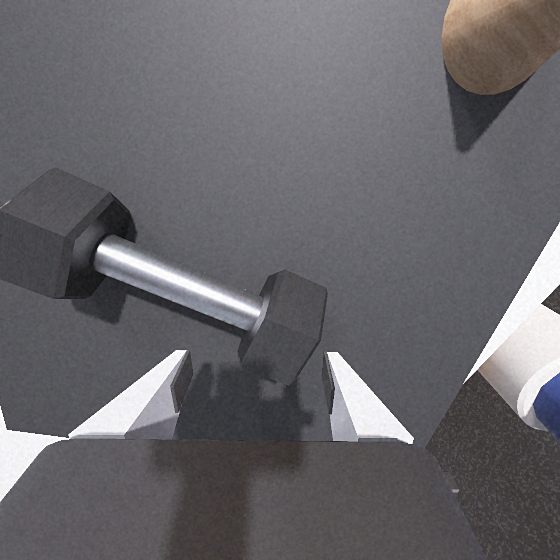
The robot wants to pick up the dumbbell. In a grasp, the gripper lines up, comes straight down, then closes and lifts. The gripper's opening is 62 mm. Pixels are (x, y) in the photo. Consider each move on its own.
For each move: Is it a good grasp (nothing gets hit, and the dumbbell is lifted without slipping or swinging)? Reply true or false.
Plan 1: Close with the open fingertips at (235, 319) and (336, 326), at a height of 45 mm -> false
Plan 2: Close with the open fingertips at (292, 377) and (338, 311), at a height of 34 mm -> false
